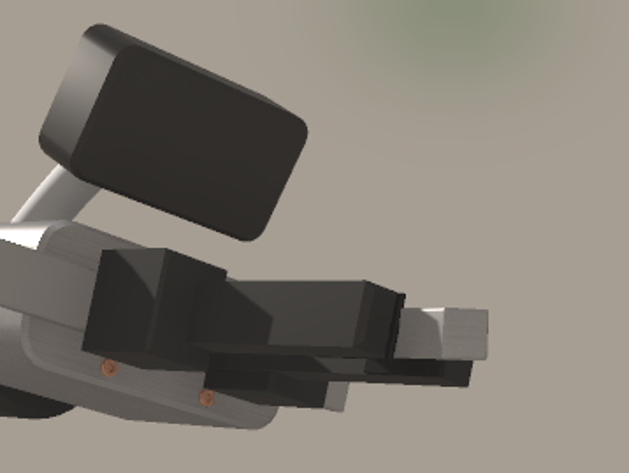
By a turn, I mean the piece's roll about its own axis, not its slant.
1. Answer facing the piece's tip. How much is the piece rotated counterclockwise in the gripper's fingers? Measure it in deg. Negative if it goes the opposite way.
13.4
